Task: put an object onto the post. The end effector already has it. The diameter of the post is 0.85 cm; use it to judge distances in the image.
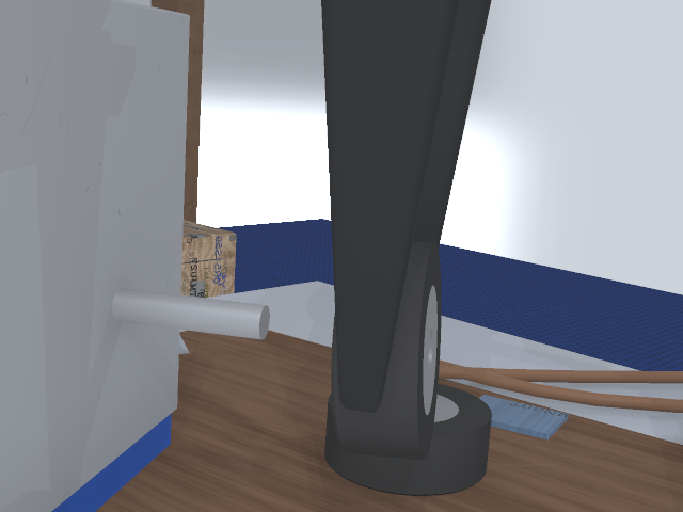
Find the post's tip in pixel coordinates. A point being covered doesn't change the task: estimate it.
(264, 322)

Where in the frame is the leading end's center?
(352, 345)

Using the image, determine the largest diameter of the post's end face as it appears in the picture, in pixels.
35 px

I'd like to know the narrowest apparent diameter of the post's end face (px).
10 px

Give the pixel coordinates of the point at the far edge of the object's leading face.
(369, 347)

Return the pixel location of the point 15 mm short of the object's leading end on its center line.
(417, 349)

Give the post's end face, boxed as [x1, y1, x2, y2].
[259, 305, 269, 339]

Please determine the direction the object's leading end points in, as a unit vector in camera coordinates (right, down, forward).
[-0.98, -0.04, 0.20]

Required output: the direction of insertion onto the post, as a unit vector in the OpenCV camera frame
[-0.97, -0.10, 0.21]

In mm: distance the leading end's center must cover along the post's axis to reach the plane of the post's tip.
23.8 mm

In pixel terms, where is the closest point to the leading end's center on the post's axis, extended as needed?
(359, 334)

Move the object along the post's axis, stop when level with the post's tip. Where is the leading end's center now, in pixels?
(254, 333)

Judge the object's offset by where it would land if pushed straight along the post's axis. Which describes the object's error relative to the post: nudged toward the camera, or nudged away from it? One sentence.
It's nudged toward the camera.

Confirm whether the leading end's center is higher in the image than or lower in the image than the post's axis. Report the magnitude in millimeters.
lower, 2.8 mm

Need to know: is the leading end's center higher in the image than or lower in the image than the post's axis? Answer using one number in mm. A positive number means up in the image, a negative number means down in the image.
-2.8

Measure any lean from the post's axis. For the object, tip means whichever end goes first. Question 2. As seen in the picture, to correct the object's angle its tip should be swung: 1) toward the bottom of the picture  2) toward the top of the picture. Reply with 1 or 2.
2

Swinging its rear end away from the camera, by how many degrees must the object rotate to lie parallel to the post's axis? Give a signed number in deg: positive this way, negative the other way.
0

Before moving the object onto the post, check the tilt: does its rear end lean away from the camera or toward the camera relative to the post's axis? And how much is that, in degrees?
0°
